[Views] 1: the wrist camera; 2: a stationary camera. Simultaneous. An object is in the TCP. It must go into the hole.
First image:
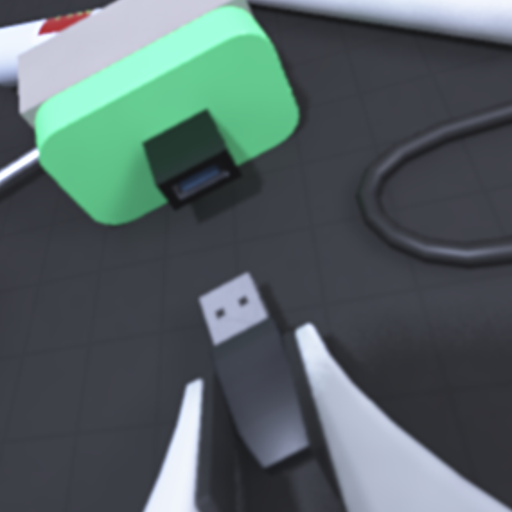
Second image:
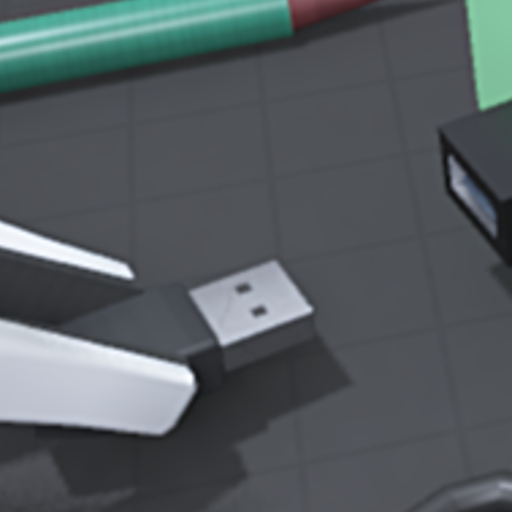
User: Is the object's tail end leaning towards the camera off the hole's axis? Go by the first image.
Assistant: Yes

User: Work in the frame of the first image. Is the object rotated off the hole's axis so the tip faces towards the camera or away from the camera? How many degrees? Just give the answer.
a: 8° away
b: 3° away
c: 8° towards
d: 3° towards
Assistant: b

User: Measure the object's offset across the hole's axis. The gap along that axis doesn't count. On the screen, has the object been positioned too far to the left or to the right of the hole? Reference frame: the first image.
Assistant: It has been positioned too far to the left.

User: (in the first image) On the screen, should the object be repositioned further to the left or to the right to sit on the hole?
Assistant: It should be repositioned further to the right.

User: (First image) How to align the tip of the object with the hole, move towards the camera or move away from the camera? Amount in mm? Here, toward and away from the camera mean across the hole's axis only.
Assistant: Towards, 9 mm

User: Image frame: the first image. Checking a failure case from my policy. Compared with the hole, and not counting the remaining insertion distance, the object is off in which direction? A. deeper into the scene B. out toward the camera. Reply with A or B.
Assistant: A
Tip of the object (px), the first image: [227, 289]
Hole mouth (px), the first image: [200, 180]
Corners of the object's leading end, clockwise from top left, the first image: [198, 297], [248, 271], [255, 281], [206, 307]
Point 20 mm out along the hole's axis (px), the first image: [227, 248]
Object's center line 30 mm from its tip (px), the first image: [282, 434]
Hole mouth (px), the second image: [472, 196]
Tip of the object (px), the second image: [296, 297]
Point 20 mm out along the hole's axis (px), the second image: [325, 255]
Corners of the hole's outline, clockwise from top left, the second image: [449, 155], [493, 206], [496, 238], [453, 186]
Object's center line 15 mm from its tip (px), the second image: [180, 341]
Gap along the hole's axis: 23 mm
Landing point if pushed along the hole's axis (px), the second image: [463, 230]
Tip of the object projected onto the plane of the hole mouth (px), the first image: [197, 209]
